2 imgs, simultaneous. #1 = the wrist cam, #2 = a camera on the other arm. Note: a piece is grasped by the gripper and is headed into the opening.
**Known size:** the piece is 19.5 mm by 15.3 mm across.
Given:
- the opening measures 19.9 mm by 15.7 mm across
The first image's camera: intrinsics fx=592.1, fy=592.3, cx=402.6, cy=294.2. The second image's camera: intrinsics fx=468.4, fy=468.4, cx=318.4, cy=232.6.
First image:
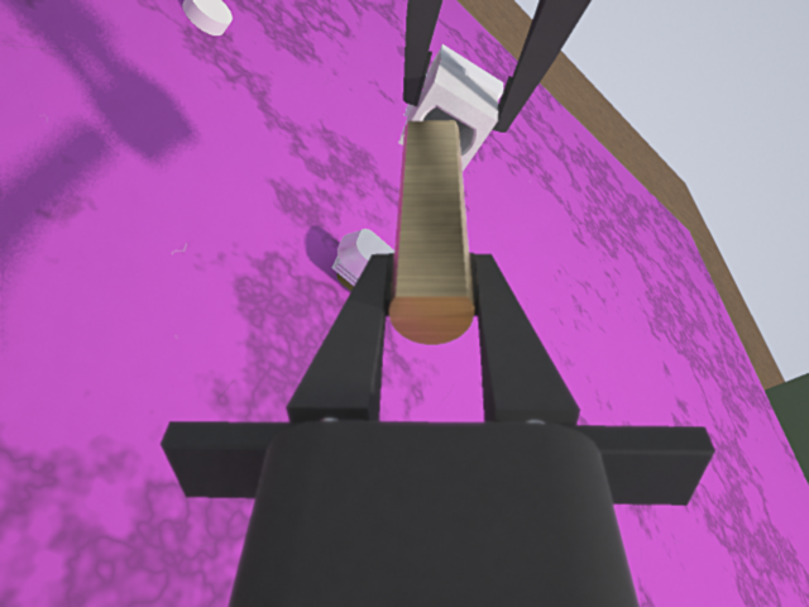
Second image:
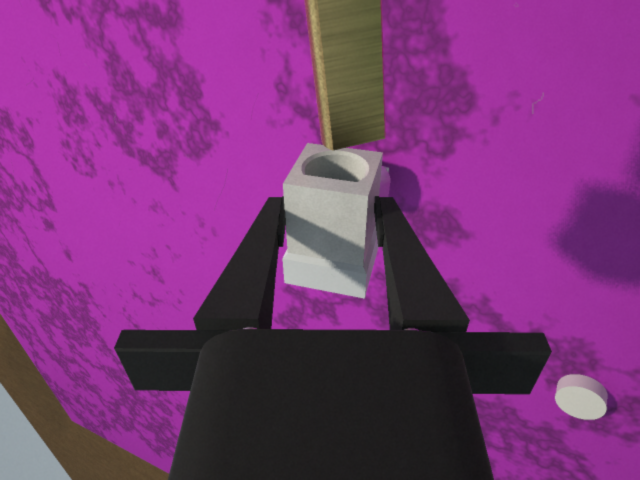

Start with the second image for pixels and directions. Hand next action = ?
Swing the piece's tail end 6° to the right, pivoting on its leading end. Roll it 31° clockwise, as seen from its tail end. Shift the piece 5 mm to the left and 2 mm away from the viewer. Then push it straight in.
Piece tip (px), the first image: [431, 135]
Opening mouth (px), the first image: [446, 132]
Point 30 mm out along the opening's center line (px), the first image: [440, 166]
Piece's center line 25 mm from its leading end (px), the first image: [431, 170]
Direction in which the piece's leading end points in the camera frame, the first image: [0.04, -0.64, 0.77]
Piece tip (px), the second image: [353, 136]
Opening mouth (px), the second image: [335, 167]
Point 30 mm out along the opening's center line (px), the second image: [336, 75]
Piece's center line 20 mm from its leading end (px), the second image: [348, 71]
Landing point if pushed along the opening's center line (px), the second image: [351, 170]
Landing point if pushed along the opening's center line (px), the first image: [434, 123]
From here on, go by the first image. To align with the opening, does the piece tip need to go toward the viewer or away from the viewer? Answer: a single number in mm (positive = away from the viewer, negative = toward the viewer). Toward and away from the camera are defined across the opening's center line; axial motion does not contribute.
+2
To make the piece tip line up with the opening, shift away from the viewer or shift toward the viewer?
Away
